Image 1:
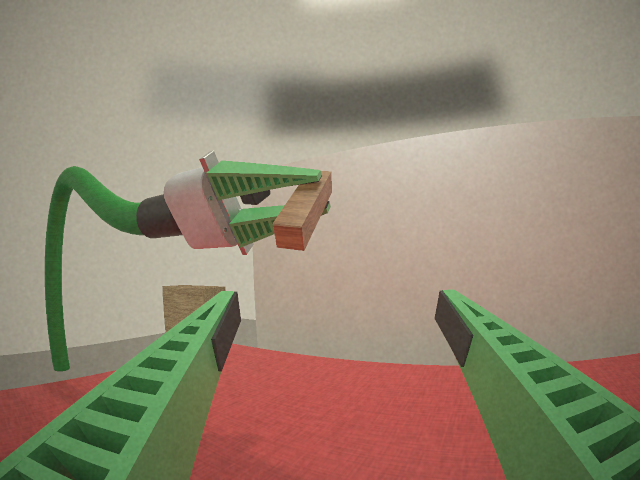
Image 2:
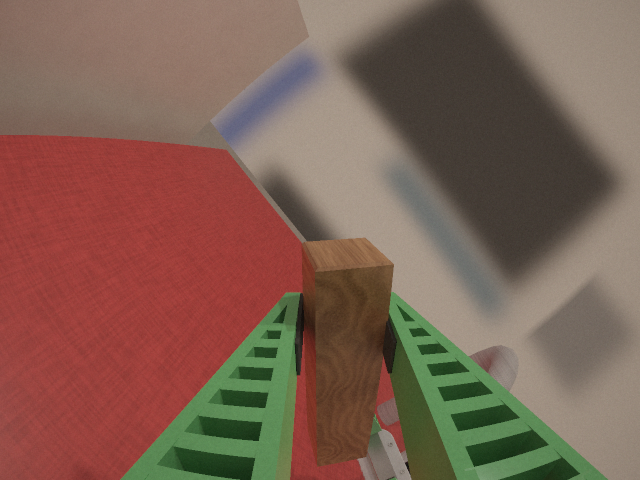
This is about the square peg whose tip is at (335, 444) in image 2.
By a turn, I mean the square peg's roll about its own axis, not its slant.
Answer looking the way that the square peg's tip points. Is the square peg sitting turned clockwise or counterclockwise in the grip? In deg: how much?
12 deg counterclockwise
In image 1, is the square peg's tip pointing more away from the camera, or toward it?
toward
